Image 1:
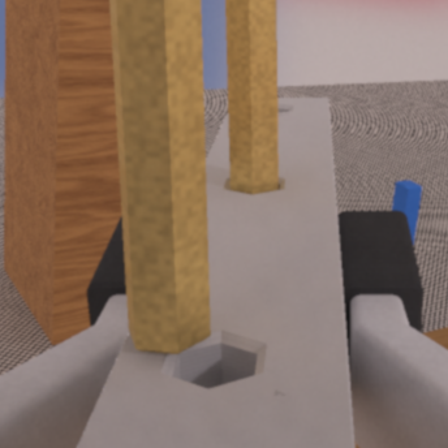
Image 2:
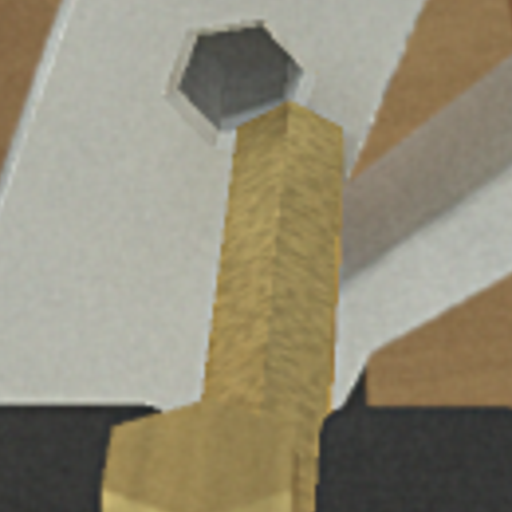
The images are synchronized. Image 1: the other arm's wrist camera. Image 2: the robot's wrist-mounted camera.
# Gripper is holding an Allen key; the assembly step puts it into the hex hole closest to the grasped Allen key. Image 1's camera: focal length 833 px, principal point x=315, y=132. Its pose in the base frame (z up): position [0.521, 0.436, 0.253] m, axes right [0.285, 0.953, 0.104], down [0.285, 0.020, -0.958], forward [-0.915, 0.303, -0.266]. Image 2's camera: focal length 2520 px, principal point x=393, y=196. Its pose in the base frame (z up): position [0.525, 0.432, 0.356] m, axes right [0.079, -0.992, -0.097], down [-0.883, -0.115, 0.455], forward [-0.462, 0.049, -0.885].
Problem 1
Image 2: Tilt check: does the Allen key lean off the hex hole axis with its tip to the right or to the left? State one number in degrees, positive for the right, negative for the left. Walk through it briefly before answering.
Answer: Tip at x=291, y=150
30 mm back along its center line: x=266, y=420
If it were straight, that would be at x=268, y=426
The difference has a component of 2.0 px to the left
At about 18.91 px/mm, that's 2.0 / 18.91 = 0.1 mm
Its tail end leans asin(0.1 / 30) = 0° that way
Final answer: 0

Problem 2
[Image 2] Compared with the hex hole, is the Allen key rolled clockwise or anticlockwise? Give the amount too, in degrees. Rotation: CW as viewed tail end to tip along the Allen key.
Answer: 21 degrees anticlockwise

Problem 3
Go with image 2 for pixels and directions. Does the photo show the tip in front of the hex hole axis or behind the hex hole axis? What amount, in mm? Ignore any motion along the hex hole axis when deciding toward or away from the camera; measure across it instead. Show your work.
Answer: Image 2: tip at x=291, y=150, hex hole at x=240, y=85
Image 1: tip at x=169, y=336, hex hole at x=215, y=357
Let g be the gap along the axis, d the offset away from image 2's camera, and s the offset to the right in image 2
s ≈ 3.6 mm
In image 2 it looks 3.7 mm out along the axis: 0.47 g + 0.88 d - 0.02 s = 3.7
In image 1 it looks 2.1 mm out along the axis: 0.87 g + 0.49 d - 0.06 s = 2.1
Solving: g = 0.4 mm, d = 4.1 mm
Final answer: 4.1 mm behind
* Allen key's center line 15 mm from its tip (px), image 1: x=162, y=178
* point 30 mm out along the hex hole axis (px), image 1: x=203, y=11
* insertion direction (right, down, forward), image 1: [0.00, 0.97, 0.25]
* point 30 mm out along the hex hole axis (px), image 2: x=206, y=353
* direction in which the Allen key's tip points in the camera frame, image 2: [0.01, -0.49, 0.87]
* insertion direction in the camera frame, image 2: [0.01, -0.50, 0.86]
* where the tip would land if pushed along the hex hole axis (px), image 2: x=291, y=147
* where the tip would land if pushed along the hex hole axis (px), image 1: x=169, y=340
